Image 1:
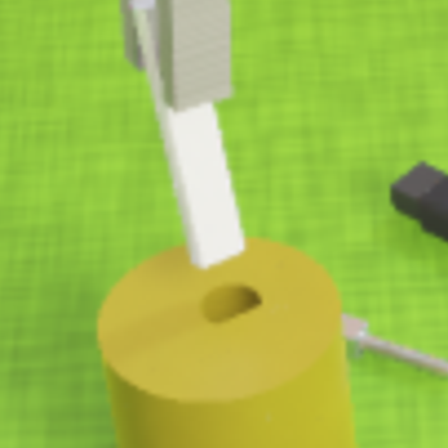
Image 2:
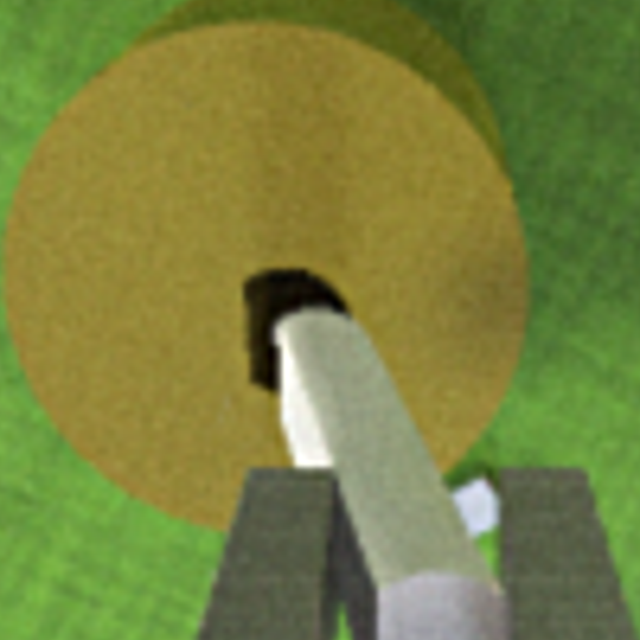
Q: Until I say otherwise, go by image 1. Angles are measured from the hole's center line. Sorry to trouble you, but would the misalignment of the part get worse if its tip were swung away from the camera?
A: No

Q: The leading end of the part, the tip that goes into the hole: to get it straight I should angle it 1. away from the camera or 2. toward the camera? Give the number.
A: 1

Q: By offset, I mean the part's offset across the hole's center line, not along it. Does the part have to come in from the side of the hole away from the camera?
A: Yes

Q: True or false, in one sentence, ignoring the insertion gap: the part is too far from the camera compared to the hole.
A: True, it is too far from the camera.

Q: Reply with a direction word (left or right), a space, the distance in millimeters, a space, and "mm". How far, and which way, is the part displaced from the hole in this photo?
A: left 1 mm

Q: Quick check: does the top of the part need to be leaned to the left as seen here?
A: No.
